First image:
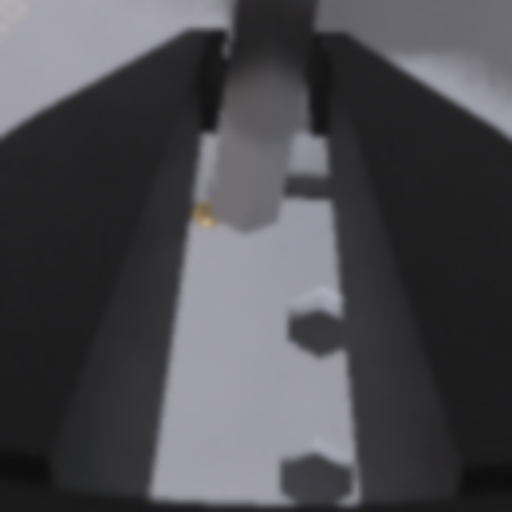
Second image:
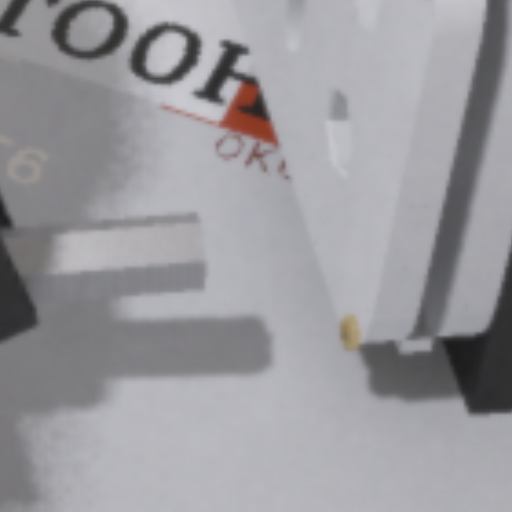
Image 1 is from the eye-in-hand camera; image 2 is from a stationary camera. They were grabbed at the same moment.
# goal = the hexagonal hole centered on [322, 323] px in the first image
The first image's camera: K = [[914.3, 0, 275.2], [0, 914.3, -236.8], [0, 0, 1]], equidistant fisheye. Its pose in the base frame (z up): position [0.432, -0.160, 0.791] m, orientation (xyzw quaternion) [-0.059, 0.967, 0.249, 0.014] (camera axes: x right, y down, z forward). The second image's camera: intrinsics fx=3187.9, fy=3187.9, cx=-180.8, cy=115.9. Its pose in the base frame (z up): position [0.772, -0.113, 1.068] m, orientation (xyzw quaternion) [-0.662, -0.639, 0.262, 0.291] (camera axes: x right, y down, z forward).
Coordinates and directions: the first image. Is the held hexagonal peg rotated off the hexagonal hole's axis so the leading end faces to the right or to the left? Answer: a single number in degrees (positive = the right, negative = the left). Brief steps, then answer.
Leading end at (244, 205)
30 mm back along its center line: (263, 79)
If it were straight, that would be at (244, 92)
The difference has a component of 17.3 px to the right
At about 6.89 px/mm, that's 17.3 / 6.89 = 2.5 mm
Its rear end leans asin(2.5 / 30) = 5° that way, so its leading end points to the left
So: -5

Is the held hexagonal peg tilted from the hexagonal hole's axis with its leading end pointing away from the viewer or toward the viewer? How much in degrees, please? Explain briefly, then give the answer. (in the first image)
Leading end at (244, 205)
30 mm back along its center line: (263, 79)
If it were straight, that would be at (244, 92)
The difference has a component of 15.4 px away from the viewer
At about 5.11 px/mm, that's 15.4 / 5.11 = 3.0 mm
Its rear end leans asin(3.0 / 30) = 6° that way, so its leading end points toward the viewer
So: Toward, 6 degrees

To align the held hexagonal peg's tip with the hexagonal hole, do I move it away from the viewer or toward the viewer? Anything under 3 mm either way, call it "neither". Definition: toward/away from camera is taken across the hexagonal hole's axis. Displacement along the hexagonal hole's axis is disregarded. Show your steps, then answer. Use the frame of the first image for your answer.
The first image: leading end at (244, 205), hexagonal hole at (322, 323)
The second image: leading end at (201, 250), hexagonal hole at (339, 131)
Let g be the gap along the axis, d the offset away from the first image's camera, and s the offset to the right in the first image
s ≈ -14.8 mm
In the first image it looks 18.2 mm out along the axis: 0.45 g + 0.89 d + 0.08 s = 18.2
In the second image it looks 23.0 mm out along the axis: 0.96 g + 0.19 d + 0.19 s = 23.0
Solving: g = 25.1 mm, d = 9.1 mm
So: Toward
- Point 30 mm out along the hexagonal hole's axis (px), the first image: (334, 241)
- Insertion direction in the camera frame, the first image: [-0.02, 0.88, 0.48]
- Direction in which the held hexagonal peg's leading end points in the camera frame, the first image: [-0.11, 0.91, 0.39]
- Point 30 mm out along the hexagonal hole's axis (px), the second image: (156, 145)
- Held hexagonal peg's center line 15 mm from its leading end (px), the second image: (106, 258)
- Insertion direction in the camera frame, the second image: [0.99, -0.07, 0.11]
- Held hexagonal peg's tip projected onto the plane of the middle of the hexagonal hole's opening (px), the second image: (353, 239)
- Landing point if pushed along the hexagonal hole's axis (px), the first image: (244, 275)

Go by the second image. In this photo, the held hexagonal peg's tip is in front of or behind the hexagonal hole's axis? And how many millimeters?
In front, 3.3 mm

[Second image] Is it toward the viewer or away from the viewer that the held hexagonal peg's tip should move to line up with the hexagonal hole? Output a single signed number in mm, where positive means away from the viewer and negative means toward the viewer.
+3.3

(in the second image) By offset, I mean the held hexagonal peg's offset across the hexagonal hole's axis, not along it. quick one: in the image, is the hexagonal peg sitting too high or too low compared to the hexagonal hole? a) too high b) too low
b

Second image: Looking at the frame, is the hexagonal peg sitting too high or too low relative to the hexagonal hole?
Too low
